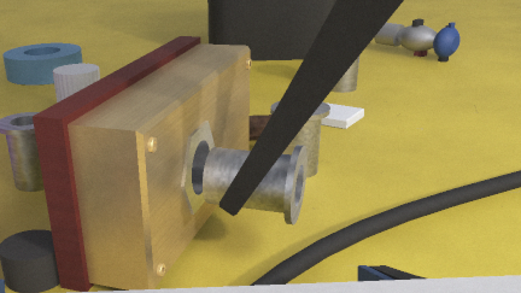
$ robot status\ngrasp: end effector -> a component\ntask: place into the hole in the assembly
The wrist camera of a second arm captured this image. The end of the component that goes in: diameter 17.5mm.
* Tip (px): (211, 175)
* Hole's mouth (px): (201, 167)
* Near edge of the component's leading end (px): (203, 174)
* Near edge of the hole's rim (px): (192, 166)
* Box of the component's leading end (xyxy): [202, 147, 220, 203]
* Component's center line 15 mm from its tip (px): (258, 180)
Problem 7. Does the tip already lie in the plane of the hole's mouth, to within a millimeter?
No
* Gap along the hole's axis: 6.0 mm
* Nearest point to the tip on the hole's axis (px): (218, 169)
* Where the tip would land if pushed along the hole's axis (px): (193, 173)
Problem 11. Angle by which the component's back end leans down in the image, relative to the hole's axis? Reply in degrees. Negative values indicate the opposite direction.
0.0
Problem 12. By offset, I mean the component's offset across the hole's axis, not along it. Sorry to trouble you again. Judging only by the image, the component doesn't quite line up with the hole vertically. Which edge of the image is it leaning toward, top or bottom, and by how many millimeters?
Bottom, 2.1 mm
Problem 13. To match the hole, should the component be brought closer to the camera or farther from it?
Farther
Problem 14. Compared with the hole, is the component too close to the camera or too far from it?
Too close
